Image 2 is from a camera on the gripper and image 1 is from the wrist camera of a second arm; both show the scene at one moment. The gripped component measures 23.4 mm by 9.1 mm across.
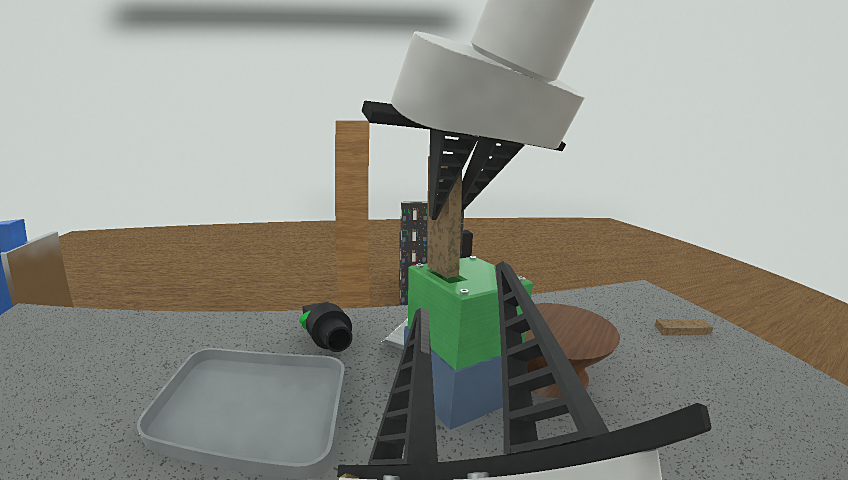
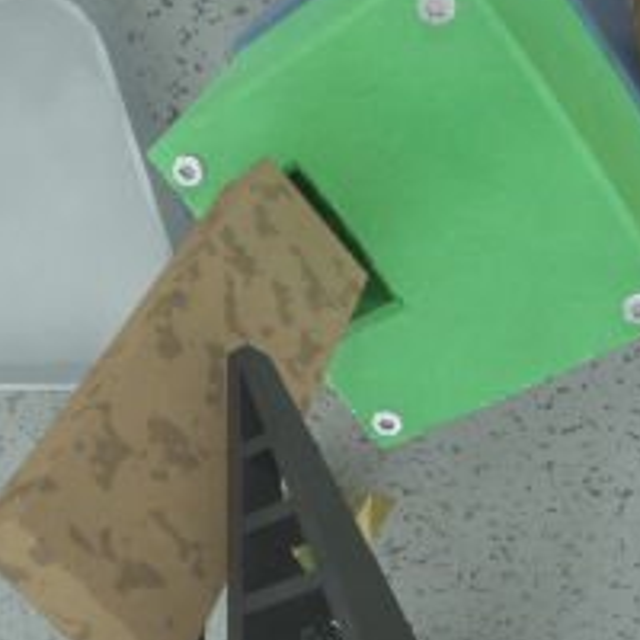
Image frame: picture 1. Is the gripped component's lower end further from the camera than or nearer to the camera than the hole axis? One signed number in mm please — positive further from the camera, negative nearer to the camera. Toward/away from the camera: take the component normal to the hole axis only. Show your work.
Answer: Picture 1: leading end at (442, 271), hole at (446, 274)
Picture 2: leading end at (297, 229), hole at (317, 255)
Let g be the gap along the axis, d the offset away from picture 1's camera, and s the offset to the right in picture 1
s ≈ -2.6 mm
In picture 1 it looks 2.0 mm out along the axis: 0.94 g + 0.33 d = 2.0
In picture 2 it looks -2.1 mm out along the axis: 0.56 g - 0.74 d - 0.38 s = -2.1
Solving: g = 0.5 mm, d = 4.6 mm
Final answer: 4.6

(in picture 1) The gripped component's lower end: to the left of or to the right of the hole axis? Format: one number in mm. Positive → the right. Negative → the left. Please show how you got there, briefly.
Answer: Leading end at (442, 271), hole at (446, 274)
Gap along the axis ≈ 0.5 mm
Pushed straight in, it lands at (442, 272)
Its miss has a component of 4.0 px to the left
Scale that way ≈ 1.55 px/mm
Offset = 4.0 / 1.55 = 2.6 mm
Final answer: -2.6

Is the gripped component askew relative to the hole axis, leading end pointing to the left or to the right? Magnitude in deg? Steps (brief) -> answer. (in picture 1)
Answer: Leading end at (442, 271)
50 mm back along its center line: (444, 195)
If it were straight, that would be at (446, 194)
The difference has a component of 1.9 px to the left
At about 1.62 px/mm, that's 1.9 / 1.62 = 1.2 mm
Its back end leans asin(1.2 / 50) = 1° that way, so its leading end points to the right
Final answer: 1 deg right

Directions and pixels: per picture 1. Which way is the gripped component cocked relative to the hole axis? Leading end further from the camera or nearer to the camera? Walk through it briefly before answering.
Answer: If it were straight, the gripped component would be seen about 71° from end-on
It's seen about 69° from end-on
Its back end leans 71 - 69 = 2° nearer to the camera, so its leading end points further from the camera
Final answer: Further
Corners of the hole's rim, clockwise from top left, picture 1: (429, 270), (443, 267), (465, 279), (450, 282)
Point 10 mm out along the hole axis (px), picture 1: (447, 259)
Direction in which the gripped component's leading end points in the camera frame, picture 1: [0.00, 0.96, 0.28]
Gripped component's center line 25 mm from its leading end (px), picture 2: (240, 328)
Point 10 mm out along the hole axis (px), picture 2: (299, 290)
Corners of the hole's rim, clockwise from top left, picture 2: (238, 206), (294, 172), (394, 304), (337, 332)
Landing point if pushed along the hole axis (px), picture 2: (298, 227)
